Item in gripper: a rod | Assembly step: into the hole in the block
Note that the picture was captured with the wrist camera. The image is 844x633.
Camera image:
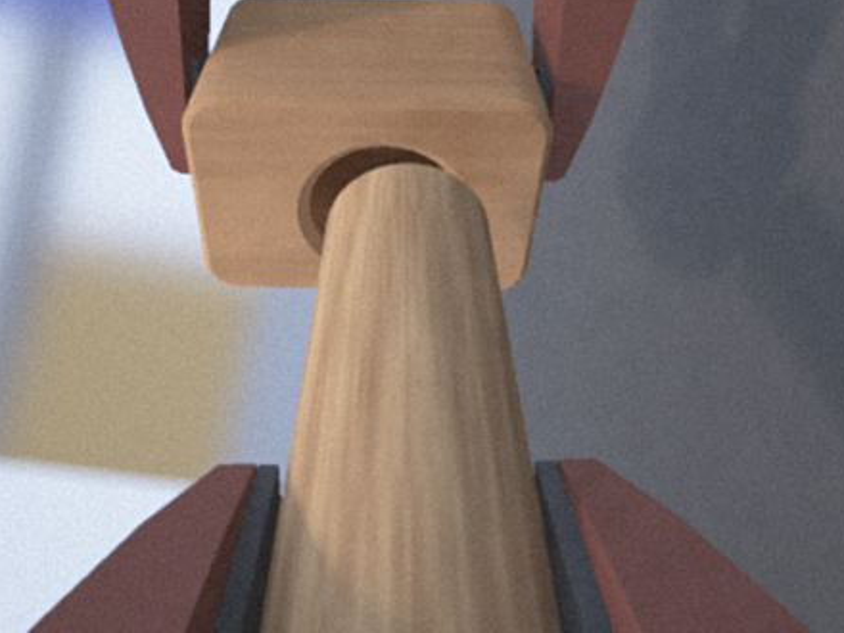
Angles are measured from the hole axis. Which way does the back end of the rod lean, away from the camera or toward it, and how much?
Toward the camera, 6.3 degrees.

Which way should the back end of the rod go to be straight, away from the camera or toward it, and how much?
Away from the camera, 6.3 degrees.

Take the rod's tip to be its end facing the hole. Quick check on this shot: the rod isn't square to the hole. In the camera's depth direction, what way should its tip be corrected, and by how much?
Toward the camera, 6.3°

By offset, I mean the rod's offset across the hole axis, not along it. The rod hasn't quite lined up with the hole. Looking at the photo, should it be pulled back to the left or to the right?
It should be pulled back to the left.

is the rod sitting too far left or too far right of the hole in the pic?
too far right

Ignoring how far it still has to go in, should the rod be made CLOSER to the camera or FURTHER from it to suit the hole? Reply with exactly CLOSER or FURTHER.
FURTHER

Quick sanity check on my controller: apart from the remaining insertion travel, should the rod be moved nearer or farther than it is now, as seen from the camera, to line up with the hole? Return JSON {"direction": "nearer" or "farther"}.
{"direction": "farther"}
